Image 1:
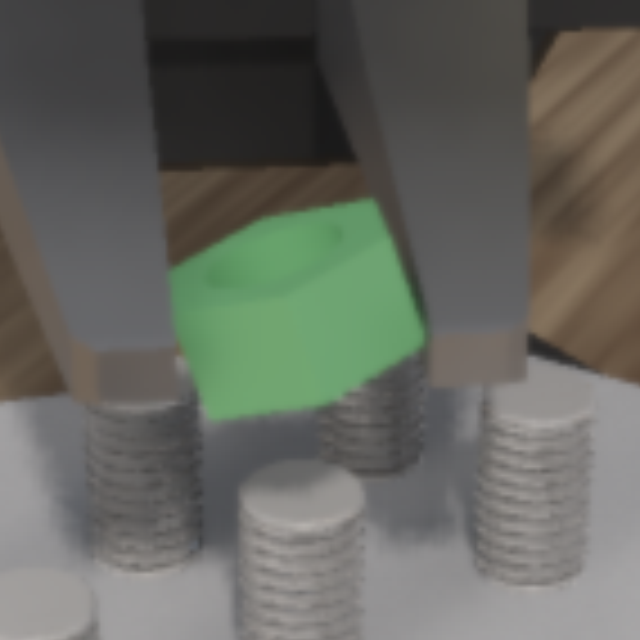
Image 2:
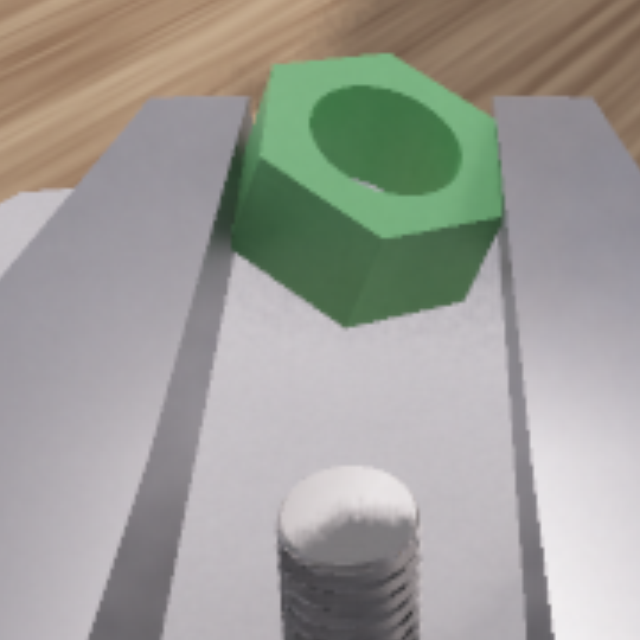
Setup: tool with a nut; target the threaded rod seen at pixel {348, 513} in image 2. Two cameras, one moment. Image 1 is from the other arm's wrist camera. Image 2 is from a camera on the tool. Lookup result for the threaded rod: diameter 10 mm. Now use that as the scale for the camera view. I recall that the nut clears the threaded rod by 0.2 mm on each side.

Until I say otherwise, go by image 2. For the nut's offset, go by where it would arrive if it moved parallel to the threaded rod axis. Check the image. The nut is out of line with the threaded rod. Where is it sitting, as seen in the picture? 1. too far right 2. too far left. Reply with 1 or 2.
1
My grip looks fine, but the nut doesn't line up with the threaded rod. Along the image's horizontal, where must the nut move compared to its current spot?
To the left of it.
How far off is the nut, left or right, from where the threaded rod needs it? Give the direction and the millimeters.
0.7 mm right
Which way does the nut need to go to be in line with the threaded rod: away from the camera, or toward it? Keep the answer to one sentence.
It needs to go toward the camera.
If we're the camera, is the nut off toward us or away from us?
away from us
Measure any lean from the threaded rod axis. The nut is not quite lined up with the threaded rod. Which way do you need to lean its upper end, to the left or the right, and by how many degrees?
To the left, 17°
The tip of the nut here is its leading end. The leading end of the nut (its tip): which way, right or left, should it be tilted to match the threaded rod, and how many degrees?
Right, 17°
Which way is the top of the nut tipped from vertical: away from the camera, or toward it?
toward
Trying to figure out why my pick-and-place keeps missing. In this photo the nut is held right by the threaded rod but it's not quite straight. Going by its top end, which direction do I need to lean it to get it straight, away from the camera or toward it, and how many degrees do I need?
Away from the camera, 12°
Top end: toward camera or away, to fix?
away
